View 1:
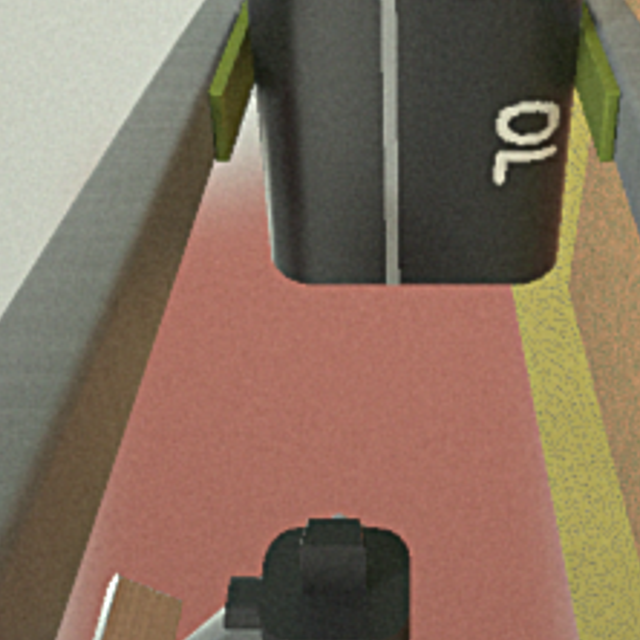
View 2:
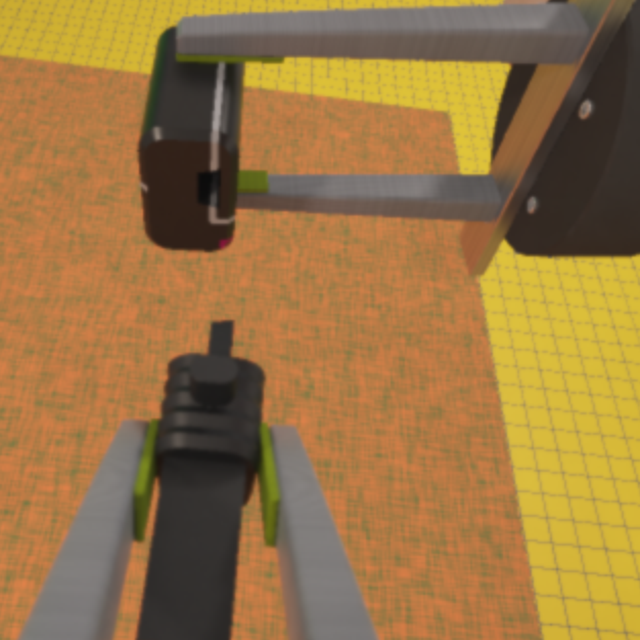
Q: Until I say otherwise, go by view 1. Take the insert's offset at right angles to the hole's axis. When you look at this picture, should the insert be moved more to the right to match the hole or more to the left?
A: right

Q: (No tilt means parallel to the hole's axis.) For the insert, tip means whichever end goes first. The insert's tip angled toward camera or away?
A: toward

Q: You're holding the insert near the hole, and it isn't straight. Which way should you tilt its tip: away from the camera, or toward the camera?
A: away

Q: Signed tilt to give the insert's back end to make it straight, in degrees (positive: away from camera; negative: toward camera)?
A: -2.4°

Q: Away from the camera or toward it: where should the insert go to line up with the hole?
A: Away from it
